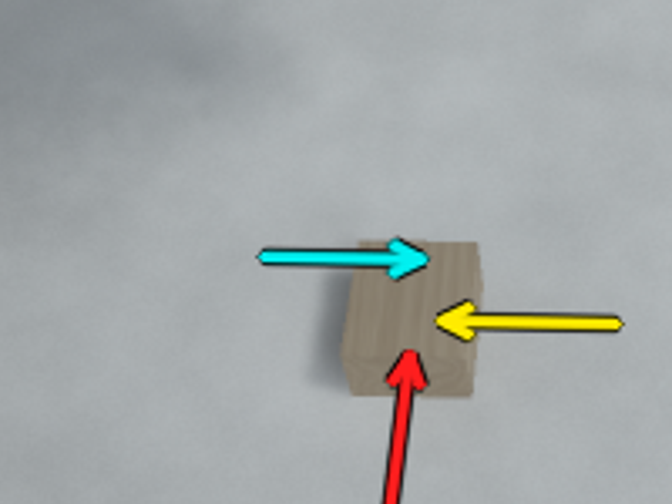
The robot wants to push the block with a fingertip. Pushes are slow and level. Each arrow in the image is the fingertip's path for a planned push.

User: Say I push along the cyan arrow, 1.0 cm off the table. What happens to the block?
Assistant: It slides, and turns clockwise by about 45° (seen from above).
